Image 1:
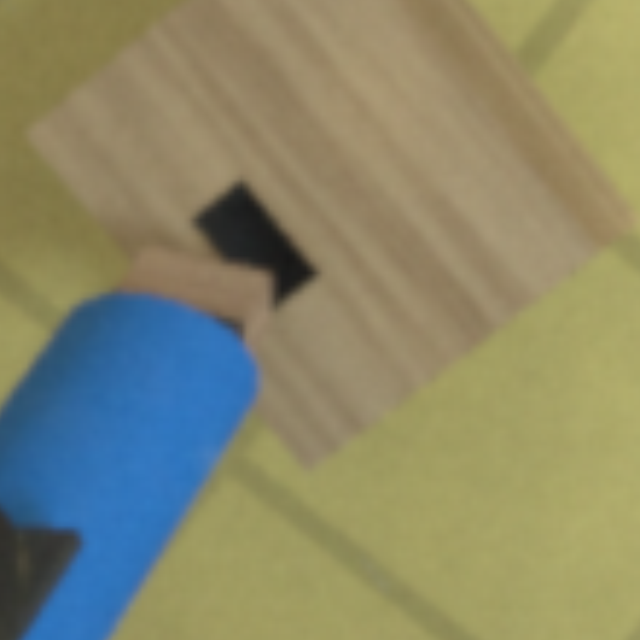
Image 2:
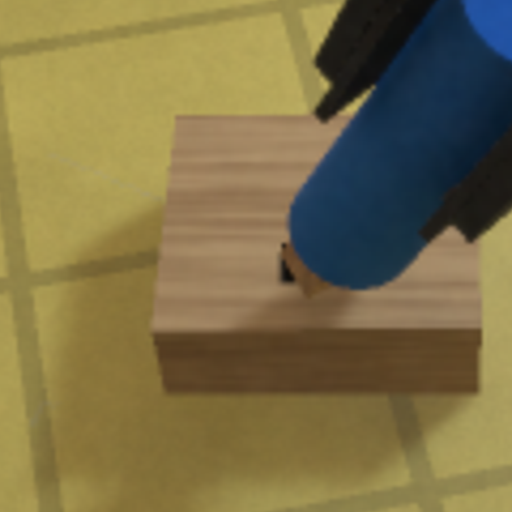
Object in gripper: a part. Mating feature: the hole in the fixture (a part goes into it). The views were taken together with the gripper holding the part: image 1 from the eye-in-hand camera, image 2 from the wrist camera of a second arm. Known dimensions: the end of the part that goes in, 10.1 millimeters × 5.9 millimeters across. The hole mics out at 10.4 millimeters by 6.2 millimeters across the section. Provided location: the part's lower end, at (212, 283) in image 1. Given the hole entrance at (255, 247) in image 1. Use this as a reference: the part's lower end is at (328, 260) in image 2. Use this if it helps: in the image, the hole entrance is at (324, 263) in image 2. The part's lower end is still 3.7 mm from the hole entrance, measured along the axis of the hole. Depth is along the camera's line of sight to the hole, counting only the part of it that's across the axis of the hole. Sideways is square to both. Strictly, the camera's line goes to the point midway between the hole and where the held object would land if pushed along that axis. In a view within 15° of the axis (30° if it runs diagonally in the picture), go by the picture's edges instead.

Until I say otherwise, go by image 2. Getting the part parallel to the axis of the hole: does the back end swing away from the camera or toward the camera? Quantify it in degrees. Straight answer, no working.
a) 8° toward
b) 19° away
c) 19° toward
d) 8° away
b

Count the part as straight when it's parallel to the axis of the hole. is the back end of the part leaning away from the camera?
no

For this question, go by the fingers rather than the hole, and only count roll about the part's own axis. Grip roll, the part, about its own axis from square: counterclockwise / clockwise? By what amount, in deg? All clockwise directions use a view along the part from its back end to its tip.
12° clockwise

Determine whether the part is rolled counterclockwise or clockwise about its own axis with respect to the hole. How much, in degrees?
36° counterclockwise

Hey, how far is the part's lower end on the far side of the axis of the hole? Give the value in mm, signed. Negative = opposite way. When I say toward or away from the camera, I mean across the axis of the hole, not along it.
-2.9

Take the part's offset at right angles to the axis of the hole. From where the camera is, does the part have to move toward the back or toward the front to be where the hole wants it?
back
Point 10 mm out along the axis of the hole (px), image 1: (189, 275)
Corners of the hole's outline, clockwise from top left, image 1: (189, 219), (242, 177), (321, 274), (268, 315)
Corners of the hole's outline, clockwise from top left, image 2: (281, 243), (370, 242), (369, 283), (278, 284)
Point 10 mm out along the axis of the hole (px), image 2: (320, 202)
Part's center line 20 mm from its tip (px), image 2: (390, 183)
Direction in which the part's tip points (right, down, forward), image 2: [-0.34, 0.26, 0.90]
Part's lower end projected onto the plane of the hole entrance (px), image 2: (330, 282)
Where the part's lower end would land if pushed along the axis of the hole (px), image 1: (236, 273)

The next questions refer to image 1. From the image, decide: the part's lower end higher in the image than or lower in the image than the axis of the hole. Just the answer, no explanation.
Lower

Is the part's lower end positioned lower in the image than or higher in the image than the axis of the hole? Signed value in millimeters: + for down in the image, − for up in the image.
1.3
